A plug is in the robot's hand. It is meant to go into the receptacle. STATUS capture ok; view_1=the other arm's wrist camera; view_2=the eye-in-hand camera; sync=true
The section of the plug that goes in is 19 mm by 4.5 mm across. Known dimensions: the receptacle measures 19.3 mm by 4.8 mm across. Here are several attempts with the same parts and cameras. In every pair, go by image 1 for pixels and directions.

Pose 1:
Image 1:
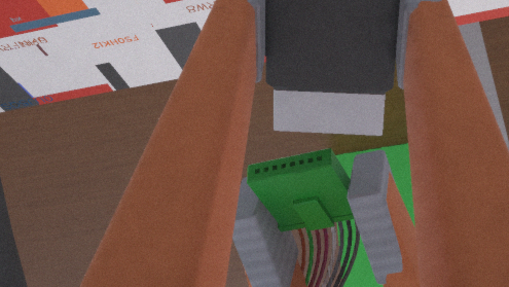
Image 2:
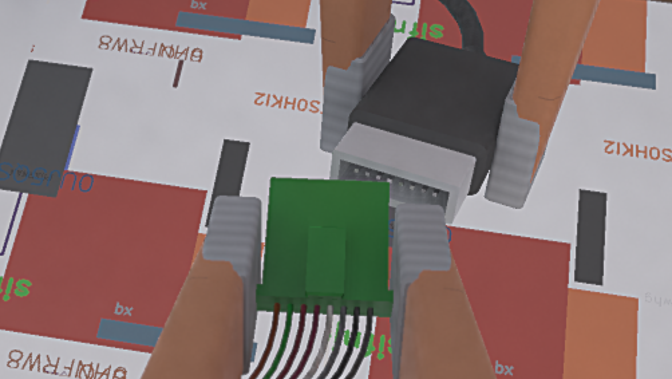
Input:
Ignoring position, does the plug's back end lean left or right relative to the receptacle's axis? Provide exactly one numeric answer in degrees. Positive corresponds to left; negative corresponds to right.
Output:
-21

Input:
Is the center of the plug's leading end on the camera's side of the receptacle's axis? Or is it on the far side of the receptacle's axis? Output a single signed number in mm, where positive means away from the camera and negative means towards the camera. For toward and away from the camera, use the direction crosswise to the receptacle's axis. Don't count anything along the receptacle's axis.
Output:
-3

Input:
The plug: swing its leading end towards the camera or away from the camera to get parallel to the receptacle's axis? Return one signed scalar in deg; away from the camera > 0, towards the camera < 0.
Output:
20

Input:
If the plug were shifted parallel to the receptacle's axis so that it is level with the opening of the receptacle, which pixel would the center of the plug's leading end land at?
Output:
(288,129)

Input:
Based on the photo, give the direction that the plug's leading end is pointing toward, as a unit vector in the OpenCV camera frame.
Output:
[-0.38, -0.66, -0.65]

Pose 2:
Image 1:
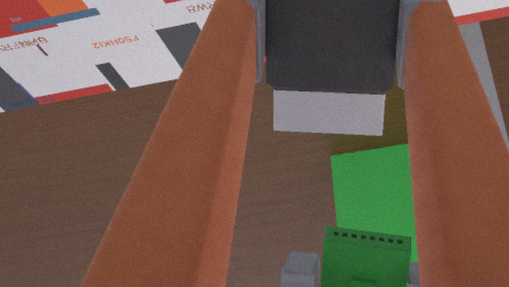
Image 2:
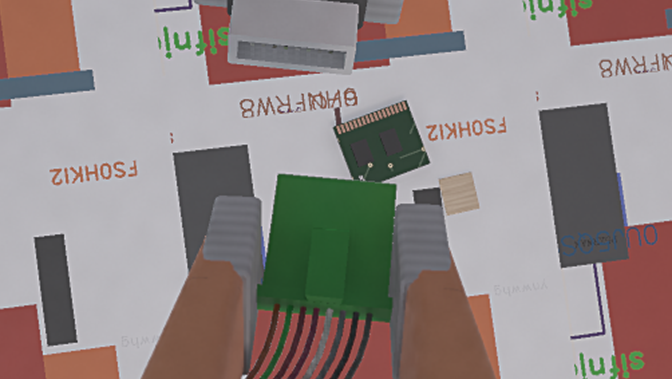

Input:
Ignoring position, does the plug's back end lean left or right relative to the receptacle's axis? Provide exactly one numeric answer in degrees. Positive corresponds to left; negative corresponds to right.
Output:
2

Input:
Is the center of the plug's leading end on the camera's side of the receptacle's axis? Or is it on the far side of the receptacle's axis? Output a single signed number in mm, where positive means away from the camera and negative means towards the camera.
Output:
-3

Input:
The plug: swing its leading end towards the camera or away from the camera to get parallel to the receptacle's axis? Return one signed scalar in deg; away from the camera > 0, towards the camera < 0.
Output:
2

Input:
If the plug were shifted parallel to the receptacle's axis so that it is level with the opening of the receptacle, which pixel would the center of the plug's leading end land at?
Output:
(374,132)

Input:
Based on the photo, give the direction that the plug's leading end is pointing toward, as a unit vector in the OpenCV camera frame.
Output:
[0.02, -0.88, -0.48]

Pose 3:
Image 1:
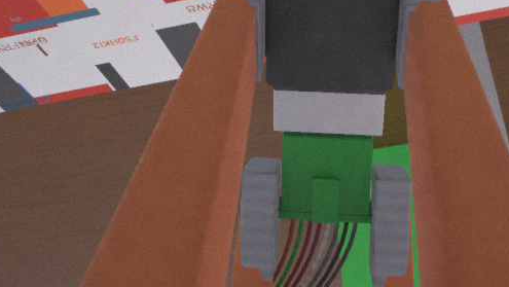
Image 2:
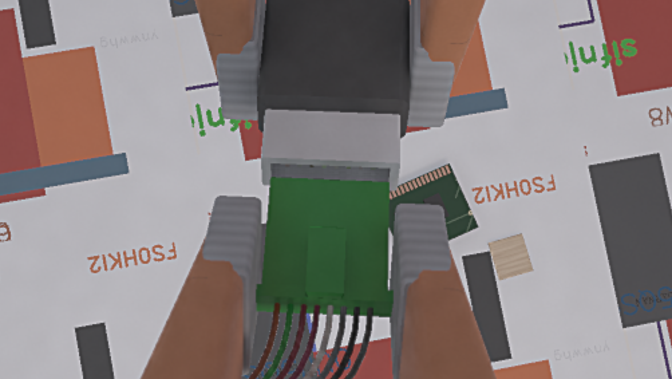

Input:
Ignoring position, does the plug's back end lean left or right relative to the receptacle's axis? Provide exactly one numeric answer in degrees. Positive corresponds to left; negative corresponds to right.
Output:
0

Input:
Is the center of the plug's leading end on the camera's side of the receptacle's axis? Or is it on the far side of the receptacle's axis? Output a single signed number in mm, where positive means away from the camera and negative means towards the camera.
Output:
0

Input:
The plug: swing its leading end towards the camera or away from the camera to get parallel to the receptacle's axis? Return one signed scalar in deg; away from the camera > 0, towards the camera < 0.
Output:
0

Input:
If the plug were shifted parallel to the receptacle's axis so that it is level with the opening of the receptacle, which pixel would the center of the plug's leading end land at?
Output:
(327,122)

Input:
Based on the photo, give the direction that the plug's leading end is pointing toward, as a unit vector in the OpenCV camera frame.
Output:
[-0.01, -0.90, -0.44]

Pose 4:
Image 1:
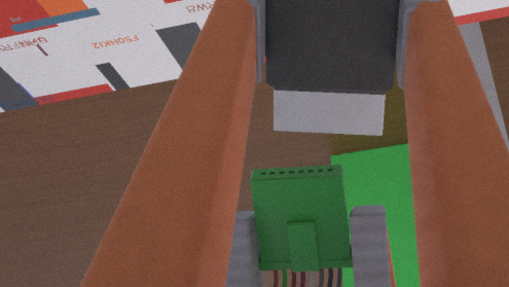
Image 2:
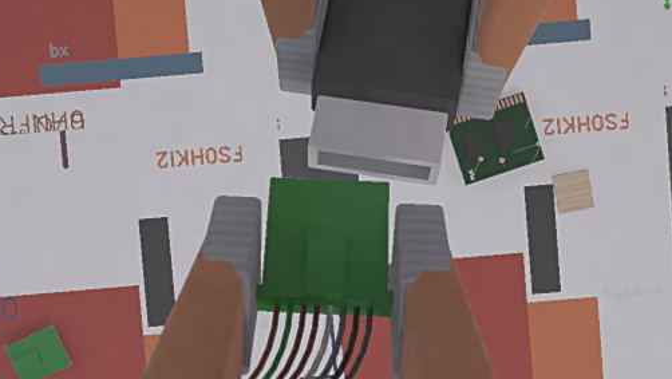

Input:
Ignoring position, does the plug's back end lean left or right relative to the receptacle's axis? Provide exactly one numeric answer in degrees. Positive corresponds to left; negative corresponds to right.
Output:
-7

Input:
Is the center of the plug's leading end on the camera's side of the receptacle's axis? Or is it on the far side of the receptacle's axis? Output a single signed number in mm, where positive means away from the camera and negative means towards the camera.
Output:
-6

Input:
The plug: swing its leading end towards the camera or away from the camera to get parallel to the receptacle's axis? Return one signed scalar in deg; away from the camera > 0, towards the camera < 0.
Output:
-8

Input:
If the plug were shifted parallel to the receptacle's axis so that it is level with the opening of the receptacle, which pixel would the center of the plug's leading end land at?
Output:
(296,138)

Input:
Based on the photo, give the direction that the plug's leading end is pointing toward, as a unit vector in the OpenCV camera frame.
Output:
[-0.12, -0.94, -0.31]

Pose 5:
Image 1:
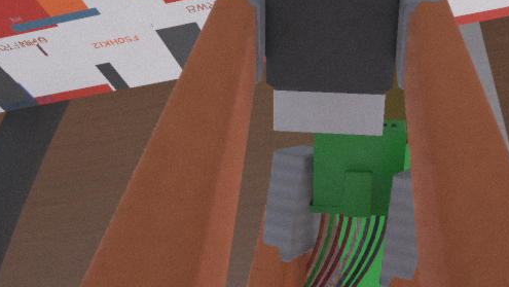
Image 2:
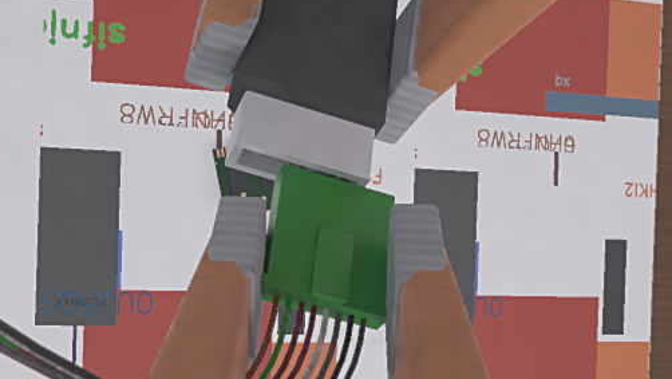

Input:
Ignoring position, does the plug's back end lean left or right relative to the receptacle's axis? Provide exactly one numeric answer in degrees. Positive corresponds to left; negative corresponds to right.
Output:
0

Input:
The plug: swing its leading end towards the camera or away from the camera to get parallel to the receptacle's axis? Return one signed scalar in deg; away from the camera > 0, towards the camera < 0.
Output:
0

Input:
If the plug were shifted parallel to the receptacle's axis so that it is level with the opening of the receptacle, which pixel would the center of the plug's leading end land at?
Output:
(360,123)

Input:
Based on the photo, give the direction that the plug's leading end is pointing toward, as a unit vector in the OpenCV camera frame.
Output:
[-0.01, -0.90, -0.43]
